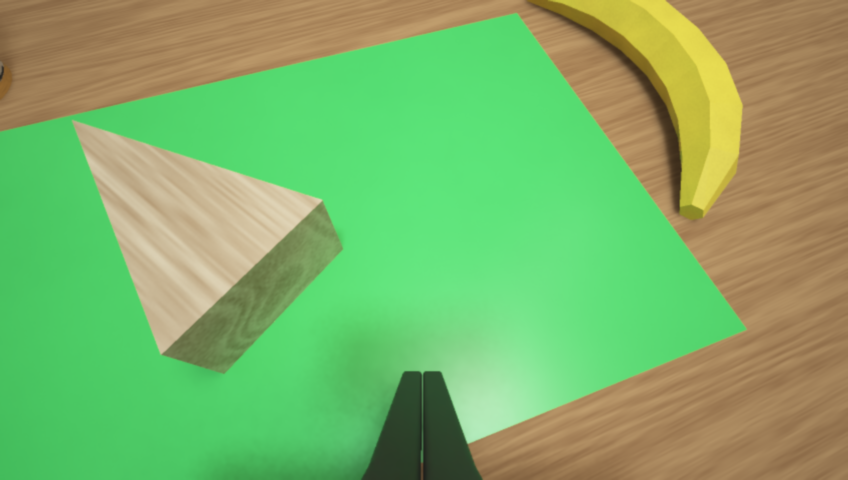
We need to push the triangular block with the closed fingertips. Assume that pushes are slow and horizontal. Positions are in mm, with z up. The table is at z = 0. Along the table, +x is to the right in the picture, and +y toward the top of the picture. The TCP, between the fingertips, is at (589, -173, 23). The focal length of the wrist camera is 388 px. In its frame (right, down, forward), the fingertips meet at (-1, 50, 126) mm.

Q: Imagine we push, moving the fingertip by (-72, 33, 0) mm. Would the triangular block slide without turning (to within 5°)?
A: No

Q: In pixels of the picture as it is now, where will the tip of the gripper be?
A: (222, 296)

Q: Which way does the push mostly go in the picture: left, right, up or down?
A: left

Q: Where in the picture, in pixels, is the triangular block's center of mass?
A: (210, 239)

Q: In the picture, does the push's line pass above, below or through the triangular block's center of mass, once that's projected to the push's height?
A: Below it
